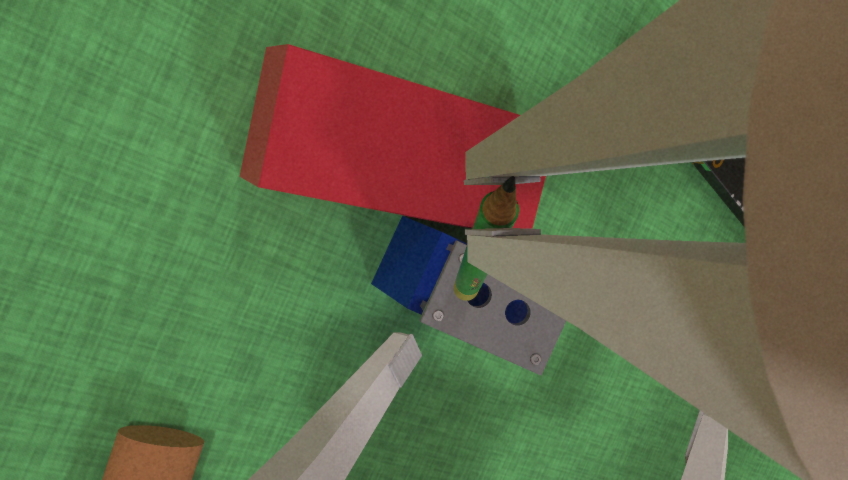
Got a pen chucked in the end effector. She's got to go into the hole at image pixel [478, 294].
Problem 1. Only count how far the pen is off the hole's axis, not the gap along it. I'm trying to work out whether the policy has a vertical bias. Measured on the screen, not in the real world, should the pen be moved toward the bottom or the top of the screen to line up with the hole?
Bottom
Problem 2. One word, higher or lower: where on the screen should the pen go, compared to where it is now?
lower
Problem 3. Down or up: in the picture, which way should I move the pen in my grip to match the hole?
down
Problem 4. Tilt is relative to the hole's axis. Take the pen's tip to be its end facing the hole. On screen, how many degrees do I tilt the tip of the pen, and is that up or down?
18°, up
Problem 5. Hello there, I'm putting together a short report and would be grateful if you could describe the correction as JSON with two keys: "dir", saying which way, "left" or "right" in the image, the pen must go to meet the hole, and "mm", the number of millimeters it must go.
{"dir": "right", "mm": 6.0}
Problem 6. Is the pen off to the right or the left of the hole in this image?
The left
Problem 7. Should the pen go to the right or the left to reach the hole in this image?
The right
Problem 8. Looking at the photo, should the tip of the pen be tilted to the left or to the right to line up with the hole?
To the left.
